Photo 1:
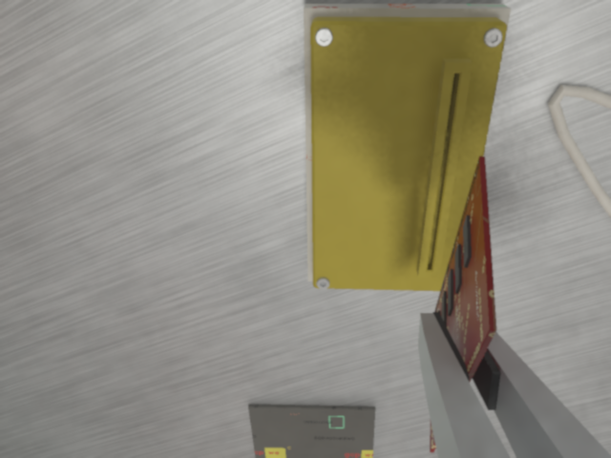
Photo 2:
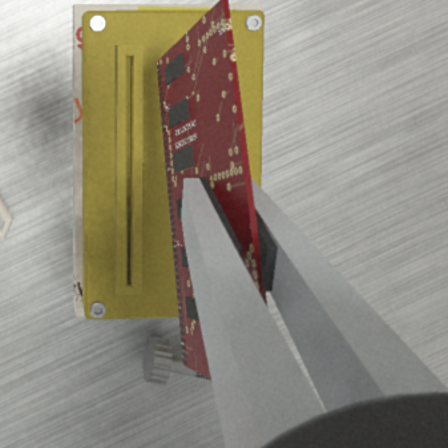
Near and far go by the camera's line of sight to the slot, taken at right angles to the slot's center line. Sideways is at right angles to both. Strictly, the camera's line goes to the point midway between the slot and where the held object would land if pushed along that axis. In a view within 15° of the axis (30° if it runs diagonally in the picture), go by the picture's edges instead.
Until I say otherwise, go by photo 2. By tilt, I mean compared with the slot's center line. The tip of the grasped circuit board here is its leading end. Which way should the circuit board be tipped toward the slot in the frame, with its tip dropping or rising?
rising
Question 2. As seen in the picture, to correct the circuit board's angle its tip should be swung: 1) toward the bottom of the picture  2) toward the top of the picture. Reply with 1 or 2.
2
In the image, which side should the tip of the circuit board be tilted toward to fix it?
Right
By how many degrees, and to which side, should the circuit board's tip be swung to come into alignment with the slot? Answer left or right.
7 degrees, right
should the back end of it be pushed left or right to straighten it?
left
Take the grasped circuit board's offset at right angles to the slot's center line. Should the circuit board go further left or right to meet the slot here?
left
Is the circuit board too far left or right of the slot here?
right
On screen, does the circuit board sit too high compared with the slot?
Yes
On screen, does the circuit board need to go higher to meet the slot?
No
